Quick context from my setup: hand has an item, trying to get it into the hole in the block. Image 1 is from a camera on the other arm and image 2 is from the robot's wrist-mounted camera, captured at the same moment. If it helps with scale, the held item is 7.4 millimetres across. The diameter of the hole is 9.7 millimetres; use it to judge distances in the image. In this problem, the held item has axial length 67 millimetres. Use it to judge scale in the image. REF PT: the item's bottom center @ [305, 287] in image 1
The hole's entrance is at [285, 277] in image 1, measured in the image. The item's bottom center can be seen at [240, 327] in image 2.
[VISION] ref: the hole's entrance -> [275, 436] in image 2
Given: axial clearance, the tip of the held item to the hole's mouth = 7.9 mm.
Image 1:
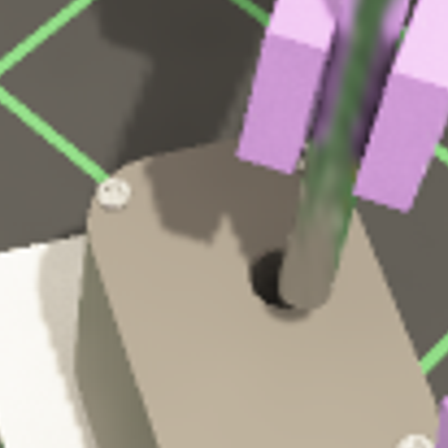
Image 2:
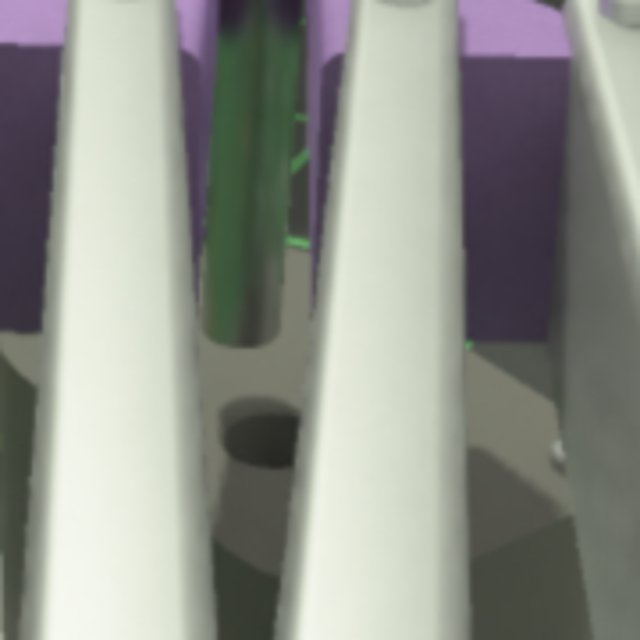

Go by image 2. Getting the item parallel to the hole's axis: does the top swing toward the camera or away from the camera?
Away

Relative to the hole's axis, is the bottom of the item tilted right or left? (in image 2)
Left

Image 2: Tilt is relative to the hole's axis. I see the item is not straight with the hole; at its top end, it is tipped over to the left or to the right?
It is tipped to the right.

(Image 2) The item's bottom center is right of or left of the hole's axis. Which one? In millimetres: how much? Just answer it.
Left, 3 mm

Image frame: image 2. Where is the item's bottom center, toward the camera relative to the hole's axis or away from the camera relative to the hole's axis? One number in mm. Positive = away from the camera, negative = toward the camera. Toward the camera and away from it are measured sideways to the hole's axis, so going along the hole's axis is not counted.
6

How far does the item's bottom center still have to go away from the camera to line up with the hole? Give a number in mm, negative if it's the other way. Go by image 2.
-6
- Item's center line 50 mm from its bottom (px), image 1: [366, 34]
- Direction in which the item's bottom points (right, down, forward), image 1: [0.00, 0.50, 0.86]
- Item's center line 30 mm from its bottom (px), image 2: [258, 28]
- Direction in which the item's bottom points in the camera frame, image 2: [-0.07, 0.94, 0.33]
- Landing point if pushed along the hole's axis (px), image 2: [238, 403]
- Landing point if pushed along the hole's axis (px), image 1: [296, 317]
